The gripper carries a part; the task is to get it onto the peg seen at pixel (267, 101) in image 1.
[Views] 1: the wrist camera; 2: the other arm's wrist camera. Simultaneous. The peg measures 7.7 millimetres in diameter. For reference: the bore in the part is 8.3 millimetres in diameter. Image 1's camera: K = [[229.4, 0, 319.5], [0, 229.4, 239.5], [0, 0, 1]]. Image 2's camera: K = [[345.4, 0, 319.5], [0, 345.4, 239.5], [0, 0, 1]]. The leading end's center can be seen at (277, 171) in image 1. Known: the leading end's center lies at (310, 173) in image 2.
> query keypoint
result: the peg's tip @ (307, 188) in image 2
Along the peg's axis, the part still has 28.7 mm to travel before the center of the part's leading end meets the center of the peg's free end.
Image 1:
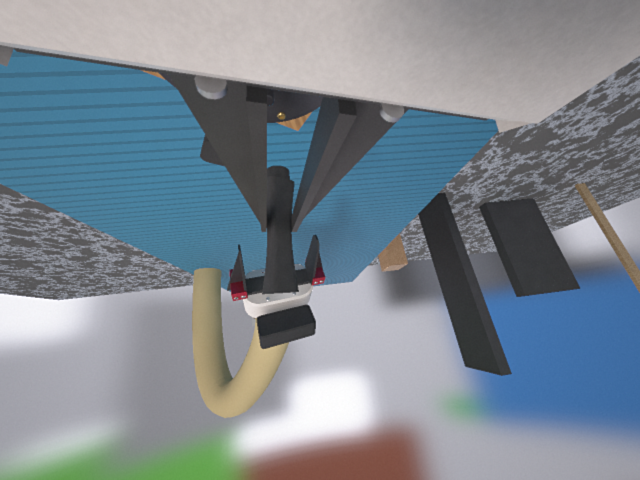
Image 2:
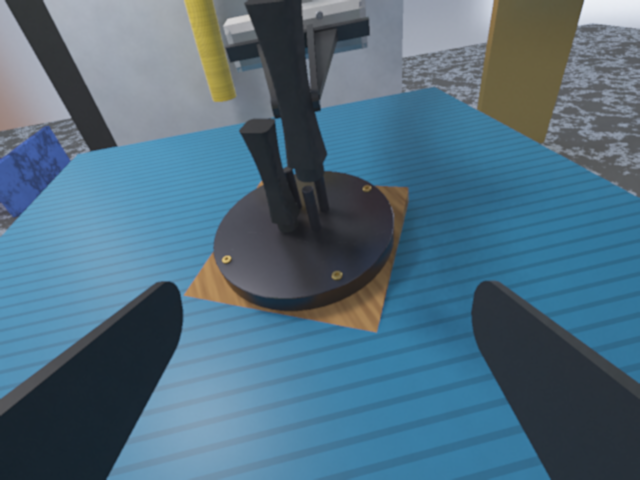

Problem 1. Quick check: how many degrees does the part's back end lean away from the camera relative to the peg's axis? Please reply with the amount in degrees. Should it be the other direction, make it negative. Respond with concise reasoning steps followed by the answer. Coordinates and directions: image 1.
If it were straight, the part would be seen about 58° from end-on
It's seen about 60° from end-on
Its back end leans 60 - 58 = 2° away from the camera, so its leading end points toward the camera
So: 2

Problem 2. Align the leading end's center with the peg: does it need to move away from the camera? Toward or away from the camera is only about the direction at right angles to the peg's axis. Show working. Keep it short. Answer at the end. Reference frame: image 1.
Image 1: leading end at (277, 171), peg at (267, 101)
Image 2: leading end at (310, 173), peg at (307, 188)
Let g be the gap along the axis, d the offset away from image 1's camera, and s the offset to the right in image 1
s ≈ 6.0 mm
In image 1 it looks 39.9 mm out along the axis: 0.7 g + 0.72 d - 0.02 s = 39.9
In image 2 it looks 7.0 mm out along the axis: 0.82 g - 0.58 d - 0.05 s = 7.0
Solving: g = 28.6 mm, d = 27.8 mm
So: no

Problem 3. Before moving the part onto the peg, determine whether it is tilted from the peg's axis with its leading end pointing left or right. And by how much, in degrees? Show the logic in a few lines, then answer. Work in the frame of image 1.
Leading end at (277, 171)
50 mm back along its center line: (279, 243)
If it were straight, that would be at (278, 243)
The difference has a component of 0.6 px right
At about 1.63 px/mm, that's 0.6 / 1.63 = 0.4 mm
Its back end leans asin(0.4 / 50) = 0° that way
So: 0 deg

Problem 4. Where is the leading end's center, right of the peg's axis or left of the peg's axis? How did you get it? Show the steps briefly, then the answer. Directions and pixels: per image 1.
Leading end at (277, 171), peg at (267, 101)
Gap along the axis ≈ 28.7 mm
Pushed straight on, it lands at (277, 135)
Its miss has a component of 9.5 px right
Scale that way ≈ 1.59 px/mm
Offset = 9.5 / 1.59 = 6.0 mm
So: right

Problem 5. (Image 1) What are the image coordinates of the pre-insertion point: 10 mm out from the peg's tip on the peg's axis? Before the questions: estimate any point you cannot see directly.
(267, 115)

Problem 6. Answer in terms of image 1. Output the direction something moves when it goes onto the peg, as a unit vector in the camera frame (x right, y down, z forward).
[-0.06, -0.97, 0.25]

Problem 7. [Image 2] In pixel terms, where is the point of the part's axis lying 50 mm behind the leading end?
(290, 79)

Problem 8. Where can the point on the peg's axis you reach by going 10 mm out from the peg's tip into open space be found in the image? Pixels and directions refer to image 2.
(304, 175)

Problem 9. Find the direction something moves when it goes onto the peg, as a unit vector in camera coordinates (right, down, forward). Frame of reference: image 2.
[0.16, 0.70, 0.70]

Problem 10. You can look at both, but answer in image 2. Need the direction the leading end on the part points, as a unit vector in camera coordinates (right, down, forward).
[0.15, 0.68, 0.71]

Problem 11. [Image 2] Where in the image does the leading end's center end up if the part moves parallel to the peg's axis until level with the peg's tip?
(319, 214)

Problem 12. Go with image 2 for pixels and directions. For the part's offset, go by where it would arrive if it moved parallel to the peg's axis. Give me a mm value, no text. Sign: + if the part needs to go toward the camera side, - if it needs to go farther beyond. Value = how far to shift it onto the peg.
-28.3

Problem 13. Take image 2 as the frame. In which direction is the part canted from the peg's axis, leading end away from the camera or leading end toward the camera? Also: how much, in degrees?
away, 1 deg

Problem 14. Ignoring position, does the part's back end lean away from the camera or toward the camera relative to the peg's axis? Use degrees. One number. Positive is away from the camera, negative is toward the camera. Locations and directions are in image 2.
-1
